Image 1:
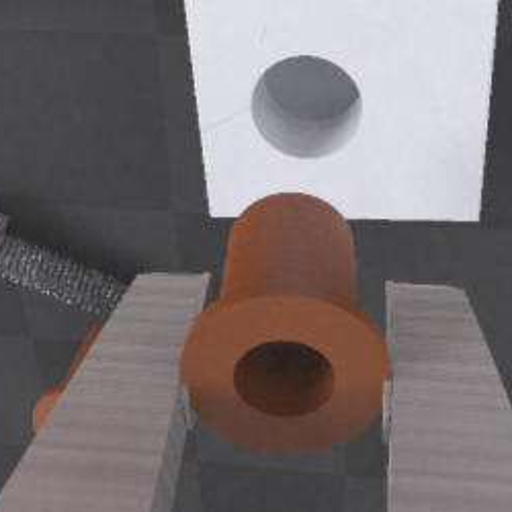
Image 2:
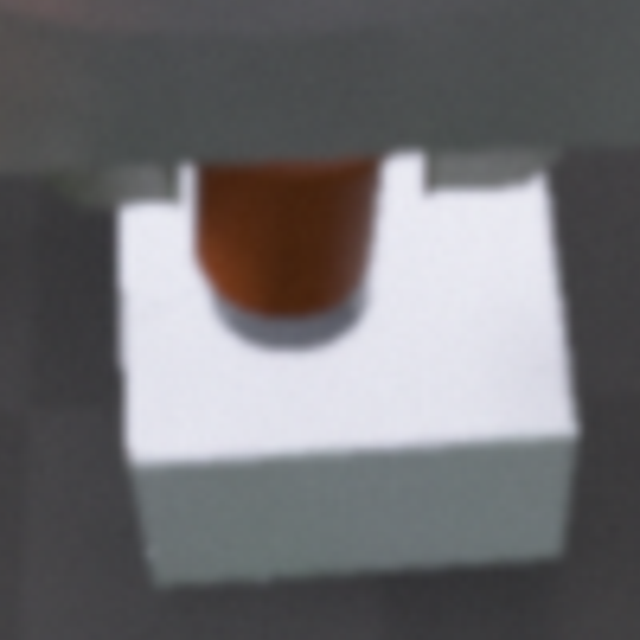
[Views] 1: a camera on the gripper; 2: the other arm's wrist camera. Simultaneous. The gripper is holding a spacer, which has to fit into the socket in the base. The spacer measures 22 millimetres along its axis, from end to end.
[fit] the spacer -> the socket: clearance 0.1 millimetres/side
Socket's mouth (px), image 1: [306, 109]
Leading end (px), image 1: [291, 246]
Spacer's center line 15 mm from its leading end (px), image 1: [287, 328]
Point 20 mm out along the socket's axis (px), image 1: [289, 184]
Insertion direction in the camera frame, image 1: [0.13, -0.52, 0.84]
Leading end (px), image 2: [283, 243]
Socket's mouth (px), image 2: [290, 281]
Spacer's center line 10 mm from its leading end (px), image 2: [288, 165]
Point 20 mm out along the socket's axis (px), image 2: [280, 141]
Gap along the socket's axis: 19 mm
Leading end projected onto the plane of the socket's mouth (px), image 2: [293, 369]
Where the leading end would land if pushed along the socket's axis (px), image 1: [306, 169]

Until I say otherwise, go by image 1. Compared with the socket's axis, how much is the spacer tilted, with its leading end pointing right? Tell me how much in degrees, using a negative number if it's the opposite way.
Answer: -4

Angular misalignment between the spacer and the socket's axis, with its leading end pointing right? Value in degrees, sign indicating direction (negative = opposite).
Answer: -4

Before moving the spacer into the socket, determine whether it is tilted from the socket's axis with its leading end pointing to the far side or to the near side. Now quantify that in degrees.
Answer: 1 degree to the far side

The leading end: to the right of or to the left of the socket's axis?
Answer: Right

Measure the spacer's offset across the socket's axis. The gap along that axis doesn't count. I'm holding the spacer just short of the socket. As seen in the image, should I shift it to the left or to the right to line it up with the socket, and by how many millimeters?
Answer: To the left, 2 mm

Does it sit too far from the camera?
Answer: Yes.
